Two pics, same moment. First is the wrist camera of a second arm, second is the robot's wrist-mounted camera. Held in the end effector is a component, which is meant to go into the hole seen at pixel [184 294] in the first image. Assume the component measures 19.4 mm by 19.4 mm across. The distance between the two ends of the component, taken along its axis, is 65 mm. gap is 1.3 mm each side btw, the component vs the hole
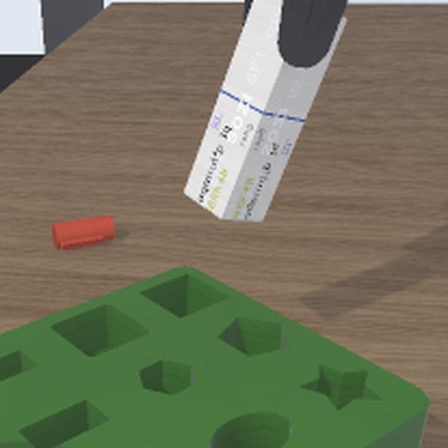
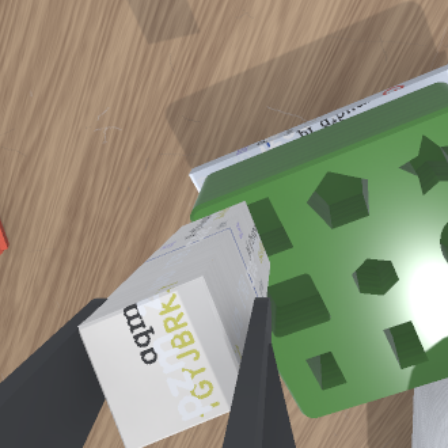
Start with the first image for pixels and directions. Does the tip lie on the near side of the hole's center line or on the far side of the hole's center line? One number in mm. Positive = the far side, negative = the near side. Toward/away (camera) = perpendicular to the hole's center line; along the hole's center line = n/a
9.0
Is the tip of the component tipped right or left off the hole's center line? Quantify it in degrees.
left, 18.7°
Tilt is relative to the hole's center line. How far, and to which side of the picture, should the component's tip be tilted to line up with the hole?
18.7° to the right
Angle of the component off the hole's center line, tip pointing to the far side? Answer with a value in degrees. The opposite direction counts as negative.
-5.6
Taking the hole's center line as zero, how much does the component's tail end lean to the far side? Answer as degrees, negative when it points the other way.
5.6
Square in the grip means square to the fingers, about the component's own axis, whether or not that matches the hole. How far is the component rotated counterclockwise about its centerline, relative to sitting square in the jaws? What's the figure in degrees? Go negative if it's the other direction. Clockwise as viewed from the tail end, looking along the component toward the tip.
21.5
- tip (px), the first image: x=222, y=207
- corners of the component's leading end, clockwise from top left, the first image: x=185, y=194, x=224, y=197, x=260, y=221, x=220, y=219
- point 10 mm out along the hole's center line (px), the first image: x=184, y=268
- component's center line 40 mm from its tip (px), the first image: x=269, y=87
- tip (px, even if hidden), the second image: x=226, y=244
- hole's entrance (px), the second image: x=252, y=233
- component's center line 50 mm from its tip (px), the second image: x=187, y=320
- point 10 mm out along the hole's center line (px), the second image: x=250, y=250
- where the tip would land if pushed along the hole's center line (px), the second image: x=237, y=197
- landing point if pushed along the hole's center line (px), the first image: x=219, y=283
